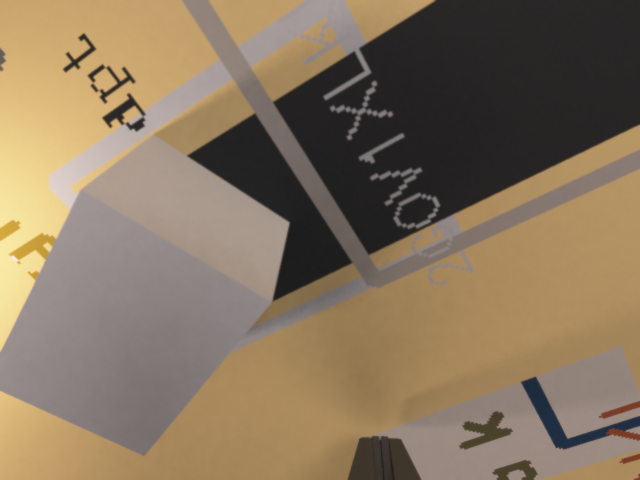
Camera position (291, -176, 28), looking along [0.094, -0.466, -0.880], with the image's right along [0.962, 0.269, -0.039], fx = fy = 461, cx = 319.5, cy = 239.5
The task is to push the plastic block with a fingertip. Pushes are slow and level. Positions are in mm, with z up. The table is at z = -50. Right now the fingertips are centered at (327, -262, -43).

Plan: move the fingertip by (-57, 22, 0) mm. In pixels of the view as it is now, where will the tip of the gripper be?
(138, 316)

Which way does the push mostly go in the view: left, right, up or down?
left

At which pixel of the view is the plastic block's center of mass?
(148, 297)

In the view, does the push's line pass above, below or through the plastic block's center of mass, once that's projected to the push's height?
Below it

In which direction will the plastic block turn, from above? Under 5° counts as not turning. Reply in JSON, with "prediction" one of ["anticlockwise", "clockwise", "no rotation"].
{"prediction": "clockwise"}

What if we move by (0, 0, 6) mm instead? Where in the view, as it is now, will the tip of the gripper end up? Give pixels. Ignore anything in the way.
(381, 472)
